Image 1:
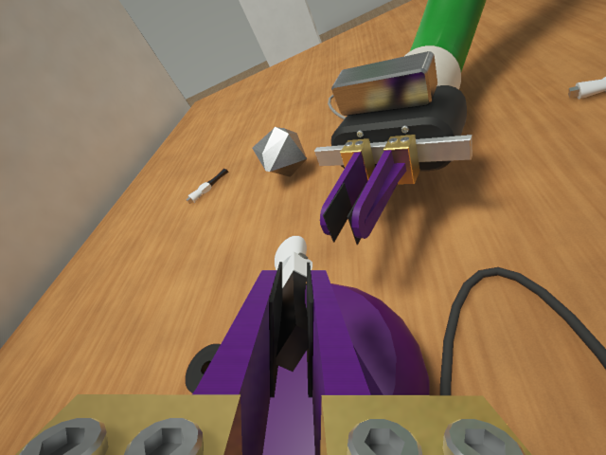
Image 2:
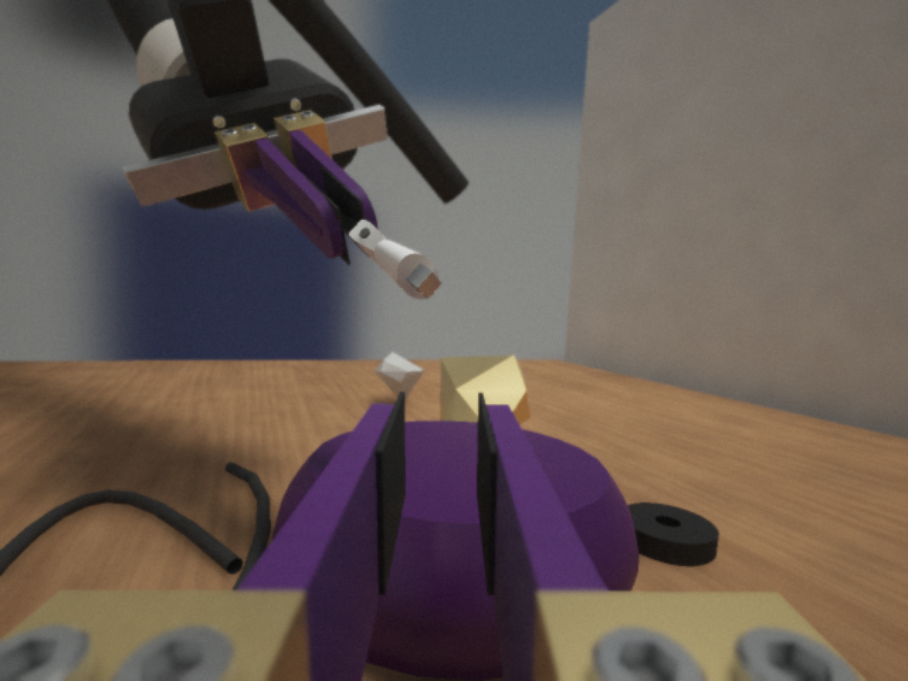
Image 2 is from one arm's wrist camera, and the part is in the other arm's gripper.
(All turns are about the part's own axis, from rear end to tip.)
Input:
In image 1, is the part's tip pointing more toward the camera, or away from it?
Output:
Away

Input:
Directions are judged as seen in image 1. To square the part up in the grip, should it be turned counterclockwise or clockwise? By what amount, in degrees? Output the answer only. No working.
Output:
29 deg counterclockwise
